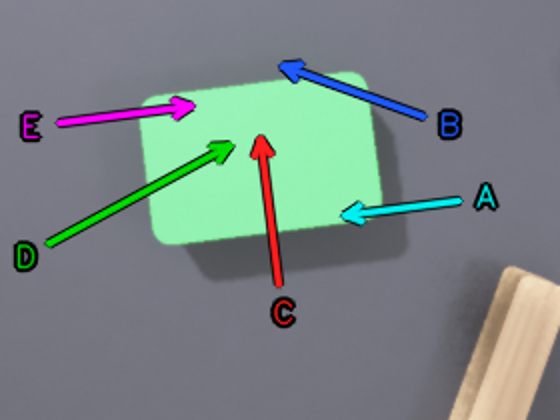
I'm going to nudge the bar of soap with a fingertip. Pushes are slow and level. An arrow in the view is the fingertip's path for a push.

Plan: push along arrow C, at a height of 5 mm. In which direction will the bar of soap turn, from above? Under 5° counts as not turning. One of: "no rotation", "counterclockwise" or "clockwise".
no rotation

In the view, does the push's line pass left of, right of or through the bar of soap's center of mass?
Through it

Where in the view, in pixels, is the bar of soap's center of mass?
(261, 156)

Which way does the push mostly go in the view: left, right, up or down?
up

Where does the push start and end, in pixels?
From (278, 284) to (260, 139)
